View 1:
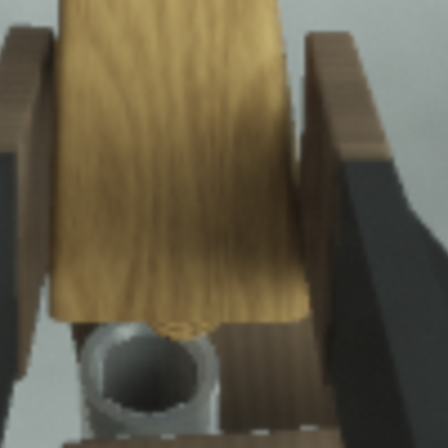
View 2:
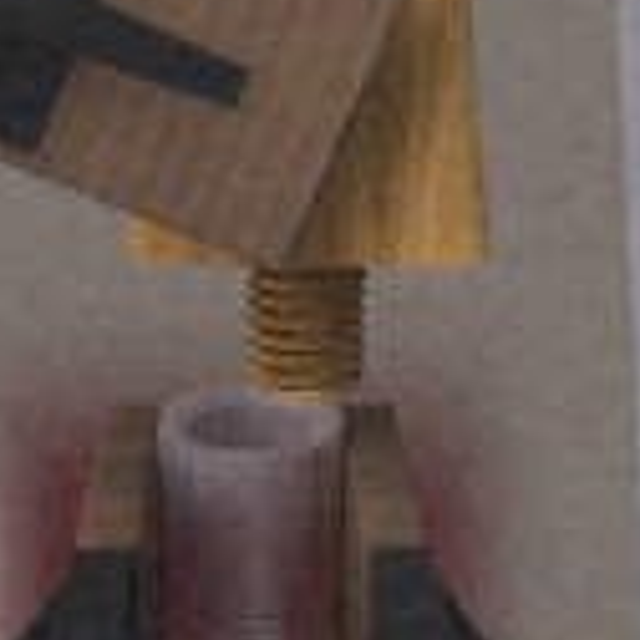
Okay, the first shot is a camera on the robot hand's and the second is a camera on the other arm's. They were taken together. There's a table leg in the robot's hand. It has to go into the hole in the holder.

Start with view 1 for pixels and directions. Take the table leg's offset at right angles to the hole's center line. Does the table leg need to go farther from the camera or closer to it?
Closer to the camera, by 4.5 mm.
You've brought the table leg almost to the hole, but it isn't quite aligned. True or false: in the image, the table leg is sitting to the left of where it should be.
False
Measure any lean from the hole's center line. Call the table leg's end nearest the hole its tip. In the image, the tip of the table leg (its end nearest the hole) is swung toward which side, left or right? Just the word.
right
